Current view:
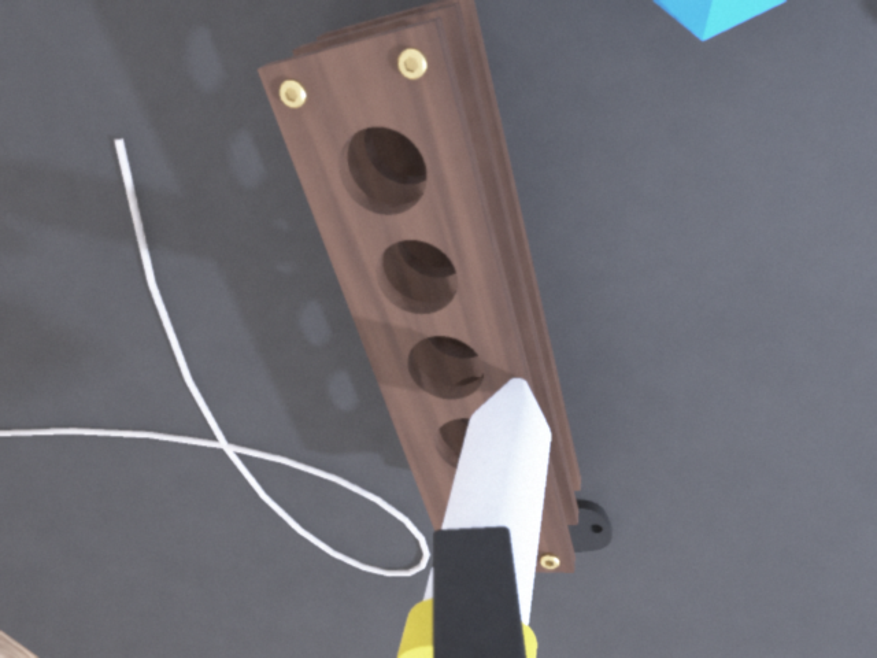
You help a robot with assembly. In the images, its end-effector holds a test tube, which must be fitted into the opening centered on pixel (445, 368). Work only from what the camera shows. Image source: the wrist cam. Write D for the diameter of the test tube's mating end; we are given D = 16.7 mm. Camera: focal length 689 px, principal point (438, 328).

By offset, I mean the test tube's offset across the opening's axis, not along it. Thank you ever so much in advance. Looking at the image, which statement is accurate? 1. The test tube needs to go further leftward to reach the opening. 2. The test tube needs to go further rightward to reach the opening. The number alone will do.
1
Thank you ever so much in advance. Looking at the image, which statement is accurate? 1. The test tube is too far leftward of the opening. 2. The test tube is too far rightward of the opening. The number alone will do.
2
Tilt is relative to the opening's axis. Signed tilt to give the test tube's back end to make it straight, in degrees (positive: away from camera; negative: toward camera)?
-3°
